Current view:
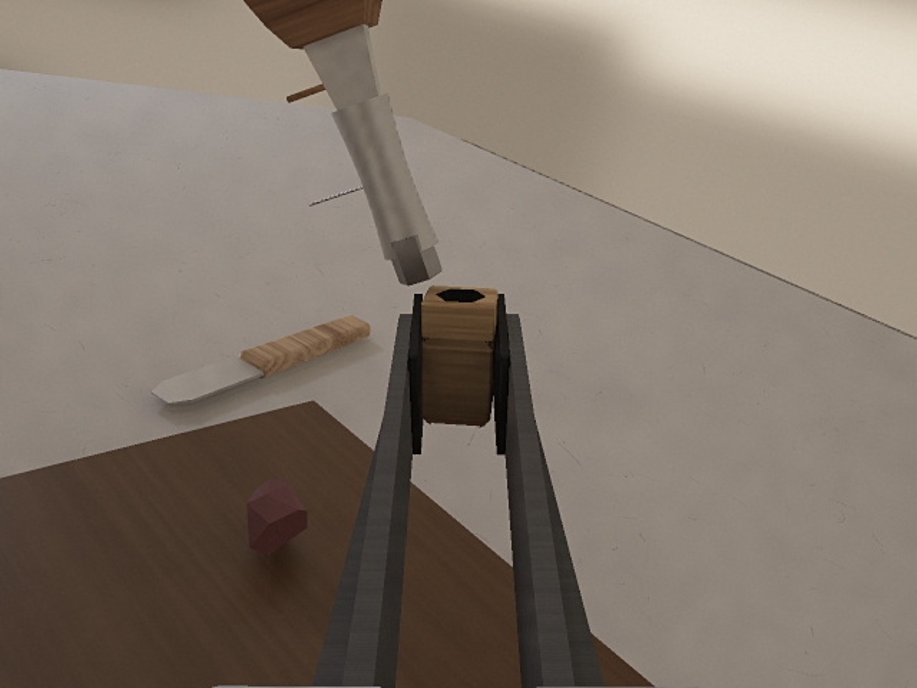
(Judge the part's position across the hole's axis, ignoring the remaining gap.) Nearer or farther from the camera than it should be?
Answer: farther
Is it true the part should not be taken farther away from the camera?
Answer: Yes
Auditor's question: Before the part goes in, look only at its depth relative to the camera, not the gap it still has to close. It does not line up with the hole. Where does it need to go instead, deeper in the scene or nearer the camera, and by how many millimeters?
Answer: Nearer the camera, 3.5 mm
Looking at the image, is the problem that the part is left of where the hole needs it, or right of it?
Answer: It's left of it.
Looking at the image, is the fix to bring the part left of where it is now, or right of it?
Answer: The fix is to bring it right.
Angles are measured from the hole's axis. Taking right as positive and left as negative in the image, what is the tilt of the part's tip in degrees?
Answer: 19.7°
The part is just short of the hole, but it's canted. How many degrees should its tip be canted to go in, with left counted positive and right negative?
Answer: +19.7°
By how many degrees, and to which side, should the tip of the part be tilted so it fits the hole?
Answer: 19.7° to the left
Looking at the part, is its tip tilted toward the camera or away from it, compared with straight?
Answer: toward
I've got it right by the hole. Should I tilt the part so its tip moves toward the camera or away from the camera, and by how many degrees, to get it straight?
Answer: Tip away from the camera, 2.0°
